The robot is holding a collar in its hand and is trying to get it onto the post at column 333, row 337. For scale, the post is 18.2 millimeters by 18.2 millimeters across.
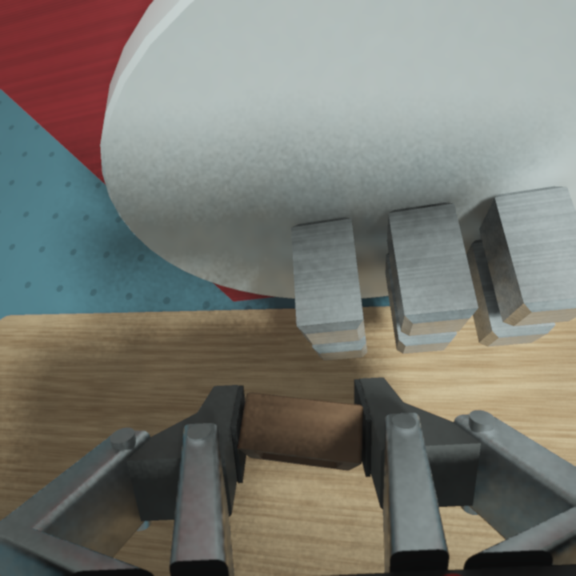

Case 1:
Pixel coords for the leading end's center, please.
(303, 409)
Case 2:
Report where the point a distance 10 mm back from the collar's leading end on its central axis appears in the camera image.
(299, 452)
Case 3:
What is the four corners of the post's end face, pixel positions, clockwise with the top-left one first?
(305, 334), (357, 329), (359, 340), (313, 344)
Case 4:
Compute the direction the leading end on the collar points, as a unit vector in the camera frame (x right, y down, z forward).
[0.12, -0.88, 0.46]
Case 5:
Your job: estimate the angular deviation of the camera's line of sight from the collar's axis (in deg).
79°
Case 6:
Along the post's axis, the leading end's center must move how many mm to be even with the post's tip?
20.3 mm
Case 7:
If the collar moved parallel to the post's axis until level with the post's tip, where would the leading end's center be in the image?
(299, 330)
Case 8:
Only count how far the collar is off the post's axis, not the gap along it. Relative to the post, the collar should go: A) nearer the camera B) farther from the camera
B
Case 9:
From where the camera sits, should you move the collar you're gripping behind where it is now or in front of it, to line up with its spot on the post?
Behind
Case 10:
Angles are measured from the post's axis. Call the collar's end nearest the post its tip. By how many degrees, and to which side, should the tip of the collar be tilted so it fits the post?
9° to the left
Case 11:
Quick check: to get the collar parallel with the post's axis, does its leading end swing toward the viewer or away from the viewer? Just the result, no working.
Toward
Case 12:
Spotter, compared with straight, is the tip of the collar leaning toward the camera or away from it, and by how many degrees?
Away from the camera, 8°
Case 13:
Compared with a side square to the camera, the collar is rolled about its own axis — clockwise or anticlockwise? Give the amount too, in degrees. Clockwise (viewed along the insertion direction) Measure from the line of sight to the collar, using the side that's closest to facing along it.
Anticlockwise, 1°
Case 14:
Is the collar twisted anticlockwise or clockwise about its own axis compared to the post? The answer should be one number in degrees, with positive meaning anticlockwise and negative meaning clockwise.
-10
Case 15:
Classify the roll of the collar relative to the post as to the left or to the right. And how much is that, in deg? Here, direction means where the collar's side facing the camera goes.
Right, 10°
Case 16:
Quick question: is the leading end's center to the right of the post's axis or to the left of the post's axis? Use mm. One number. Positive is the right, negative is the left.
-9.4
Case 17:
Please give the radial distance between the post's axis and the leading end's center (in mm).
14.1 mm
